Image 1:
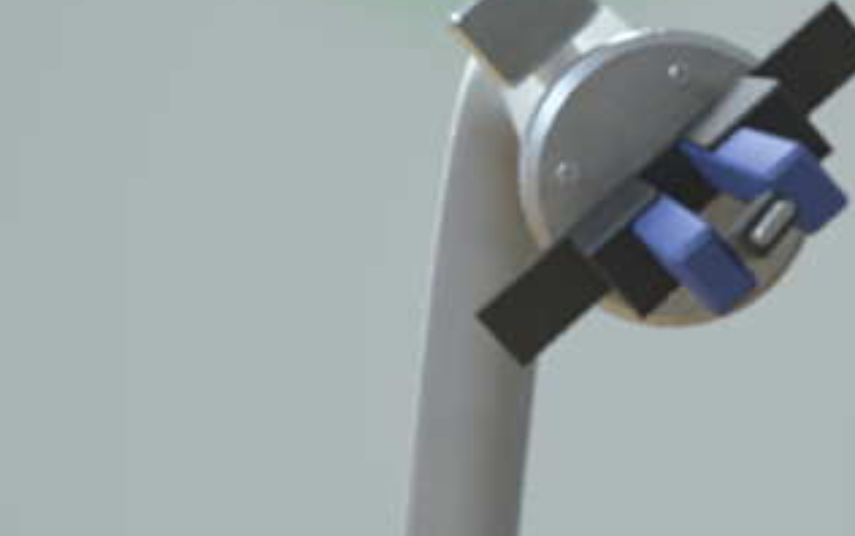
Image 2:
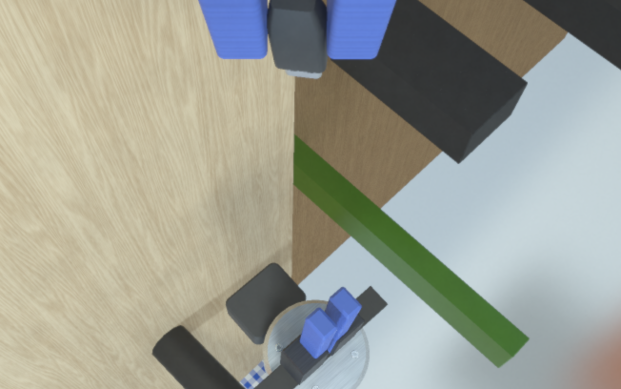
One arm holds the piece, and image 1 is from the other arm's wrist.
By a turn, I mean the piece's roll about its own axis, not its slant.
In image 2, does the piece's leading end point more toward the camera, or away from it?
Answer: Away
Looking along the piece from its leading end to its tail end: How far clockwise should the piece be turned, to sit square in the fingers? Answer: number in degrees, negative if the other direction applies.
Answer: +9
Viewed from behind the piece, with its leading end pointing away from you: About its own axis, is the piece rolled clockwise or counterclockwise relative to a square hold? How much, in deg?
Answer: 9° clockwise
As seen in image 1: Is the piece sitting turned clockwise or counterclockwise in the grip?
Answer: Counterclockwise
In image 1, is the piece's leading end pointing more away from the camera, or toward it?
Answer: Toward
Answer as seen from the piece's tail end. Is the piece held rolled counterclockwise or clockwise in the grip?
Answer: Clockwise
